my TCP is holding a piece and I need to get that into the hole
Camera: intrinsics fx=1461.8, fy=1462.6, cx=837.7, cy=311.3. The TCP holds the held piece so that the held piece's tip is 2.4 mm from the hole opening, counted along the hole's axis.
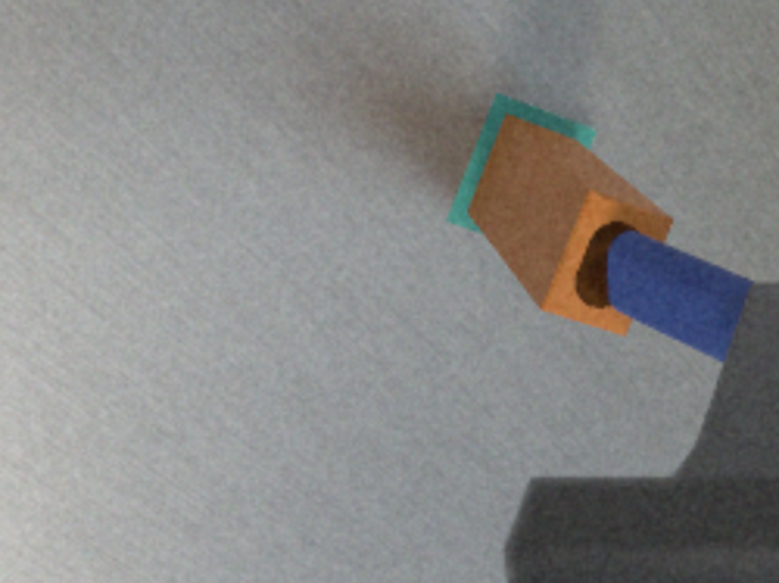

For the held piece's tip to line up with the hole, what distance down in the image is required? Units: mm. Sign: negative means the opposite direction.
-0.6

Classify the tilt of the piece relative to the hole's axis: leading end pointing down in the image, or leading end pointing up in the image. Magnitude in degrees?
3° up

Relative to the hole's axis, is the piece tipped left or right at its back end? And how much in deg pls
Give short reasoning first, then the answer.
Leading end at (628, 272)
10 mm back along its center line: (676, 294)
If it were straight, that would be at (651, 295)
The difference has a component of 26.8 px right
At about 7.65 px/mm, that's 26.8 / 7.65 = 3.5 mm
Its back end leans asin(3.5 / 10) = 20° that way, so its leading end points left
Answer: 20° right

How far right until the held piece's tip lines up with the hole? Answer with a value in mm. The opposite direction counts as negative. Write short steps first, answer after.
Leading end at (628, 272), hole at (608, 265)
Gap along the axis ≈ 2.4 mm
Pushed straight in, it lands at (623, 267)
Its miss has a component of 14.6 px right
Scale that way ≈ 7.37 px/mm
Offset = 14.6 / 7.37 = 2.0 mm
Answer: -2.0

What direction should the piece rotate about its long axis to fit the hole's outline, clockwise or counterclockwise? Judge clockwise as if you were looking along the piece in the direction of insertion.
clockwise
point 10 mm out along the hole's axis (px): (630, 287)
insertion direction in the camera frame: [-0.41, -0.31, 0.86]
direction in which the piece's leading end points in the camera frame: [-0.70, -0.29, 0.65]
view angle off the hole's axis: 23°
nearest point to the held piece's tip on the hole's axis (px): (613, 270)
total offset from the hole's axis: 2.1 mm
